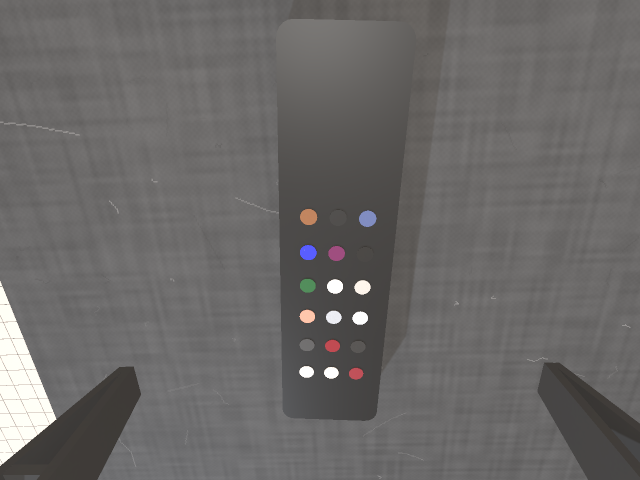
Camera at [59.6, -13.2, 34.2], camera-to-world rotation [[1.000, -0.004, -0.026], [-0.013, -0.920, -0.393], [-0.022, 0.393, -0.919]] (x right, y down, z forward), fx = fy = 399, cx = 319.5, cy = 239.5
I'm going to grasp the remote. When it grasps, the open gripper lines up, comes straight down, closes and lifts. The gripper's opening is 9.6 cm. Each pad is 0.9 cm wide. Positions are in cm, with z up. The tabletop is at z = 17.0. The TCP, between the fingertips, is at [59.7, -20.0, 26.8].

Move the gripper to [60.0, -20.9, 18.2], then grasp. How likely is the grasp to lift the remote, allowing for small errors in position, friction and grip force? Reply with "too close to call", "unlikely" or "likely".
likely

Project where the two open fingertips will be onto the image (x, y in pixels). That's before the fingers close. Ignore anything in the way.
[234, 259] and [449, 255]

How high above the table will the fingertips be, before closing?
1.2 cm

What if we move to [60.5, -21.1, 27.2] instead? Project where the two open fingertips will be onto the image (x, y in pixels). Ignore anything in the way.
[172, 427] and [573, 426]

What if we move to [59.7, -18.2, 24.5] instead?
[161, 272] and [512, 266]

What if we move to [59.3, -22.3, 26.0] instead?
[153, 425] and [496, 423]

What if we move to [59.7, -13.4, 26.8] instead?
[67, 91] and [618, 73]

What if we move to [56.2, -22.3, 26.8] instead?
[26, 448] and [387, 447]

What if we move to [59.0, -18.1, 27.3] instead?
[76, 328] and [535, 322]
